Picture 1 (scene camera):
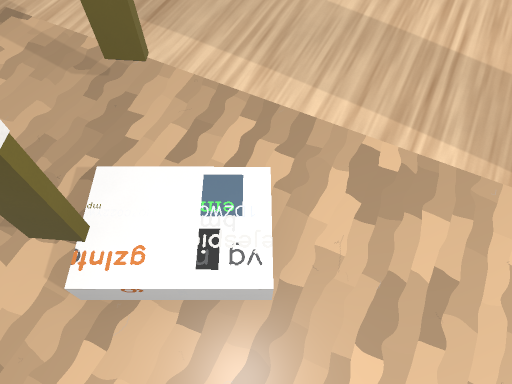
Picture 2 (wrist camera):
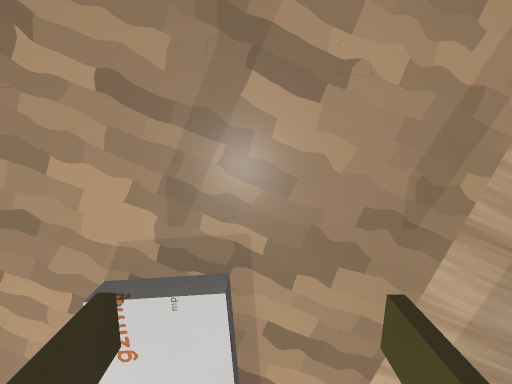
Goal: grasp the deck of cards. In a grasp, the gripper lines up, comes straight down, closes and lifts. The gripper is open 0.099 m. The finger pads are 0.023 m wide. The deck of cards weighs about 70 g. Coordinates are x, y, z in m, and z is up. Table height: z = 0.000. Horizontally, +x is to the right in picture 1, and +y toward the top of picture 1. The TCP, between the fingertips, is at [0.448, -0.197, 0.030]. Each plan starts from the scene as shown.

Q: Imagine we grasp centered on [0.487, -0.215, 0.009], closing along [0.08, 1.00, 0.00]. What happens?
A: A finger hits the deck of cards on the way in.

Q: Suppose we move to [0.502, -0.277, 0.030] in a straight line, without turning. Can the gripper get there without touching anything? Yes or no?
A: Yes

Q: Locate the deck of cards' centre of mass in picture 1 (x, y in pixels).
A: [180, 230]

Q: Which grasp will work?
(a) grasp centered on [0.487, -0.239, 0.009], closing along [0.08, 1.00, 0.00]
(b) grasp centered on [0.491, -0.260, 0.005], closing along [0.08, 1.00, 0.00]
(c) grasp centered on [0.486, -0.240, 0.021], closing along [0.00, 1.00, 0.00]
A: (a)

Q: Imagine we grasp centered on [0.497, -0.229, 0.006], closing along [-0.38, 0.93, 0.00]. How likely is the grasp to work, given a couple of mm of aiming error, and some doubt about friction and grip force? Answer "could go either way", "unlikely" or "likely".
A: could go either way
